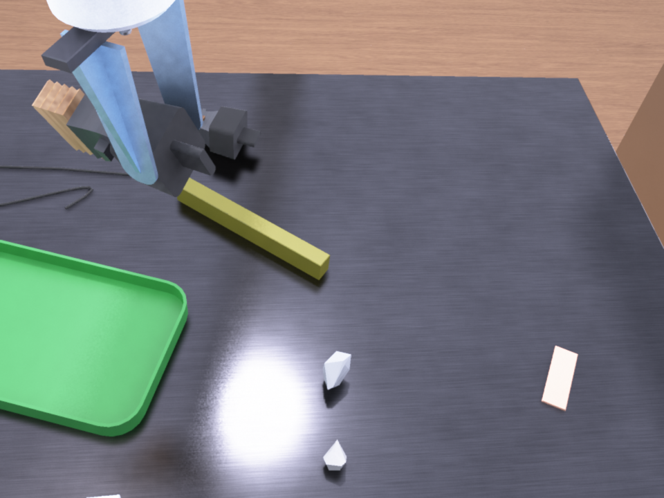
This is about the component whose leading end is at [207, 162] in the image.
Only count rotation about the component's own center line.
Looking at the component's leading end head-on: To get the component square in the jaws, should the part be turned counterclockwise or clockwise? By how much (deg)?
clockwise, 17°
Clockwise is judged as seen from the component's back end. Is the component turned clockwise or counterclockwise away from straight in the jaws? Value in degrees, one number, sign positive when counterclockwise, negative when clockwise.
-17
